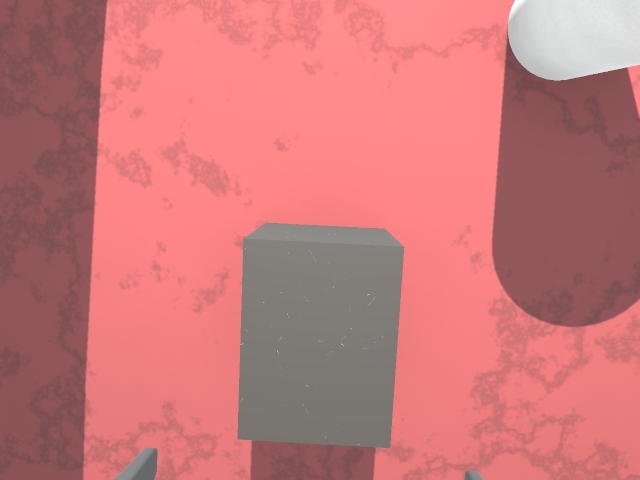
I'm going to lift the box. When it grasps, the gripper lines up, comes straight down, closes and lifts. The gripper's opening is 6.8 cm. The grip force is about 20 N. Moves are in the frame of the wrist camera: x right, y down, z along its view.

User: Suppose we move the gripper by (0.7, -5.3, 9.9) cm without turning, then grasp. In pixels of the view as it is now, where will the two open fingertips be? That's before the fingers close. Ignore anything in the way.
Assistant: (251, 230) and (413, 241)

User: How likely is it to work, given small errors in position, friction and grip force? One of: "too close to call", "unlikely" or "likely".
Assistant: likely

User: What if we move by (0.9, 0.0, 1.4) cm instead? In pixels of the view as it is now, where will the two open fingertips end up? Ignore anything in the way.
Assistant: (211, 436) and (484, 455)

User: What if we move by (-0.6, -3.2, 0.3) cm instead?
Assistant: (135, 315) and (433, 336)

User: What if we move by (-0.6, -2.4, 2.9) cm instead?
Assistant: (170, 328) and (413, 345)
